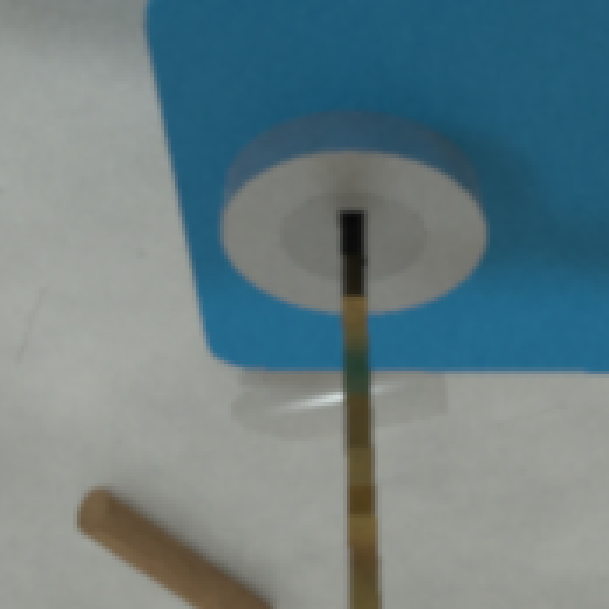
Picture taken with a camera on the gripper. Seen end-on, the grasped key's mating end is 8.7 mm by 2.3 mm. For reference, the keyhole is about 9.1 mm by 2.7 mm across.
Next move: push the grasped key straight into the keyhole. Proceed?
Yes. It's lined up and straight, so push it straight in.
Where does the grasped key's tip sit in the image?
(353, 264)
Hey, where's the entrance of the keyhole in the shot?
(352, 238)
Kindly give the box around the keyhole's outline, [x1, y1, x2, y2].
[337, 209, 366, 265]
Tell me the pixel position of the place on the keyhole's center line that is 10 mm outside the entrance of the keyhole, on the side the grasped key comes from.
(355, 336)
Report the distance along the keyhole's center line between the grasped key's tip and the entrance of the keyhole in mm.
3 mm
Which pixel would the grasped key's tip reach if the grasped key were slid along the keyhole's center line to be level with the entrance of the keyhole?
(352, 239)
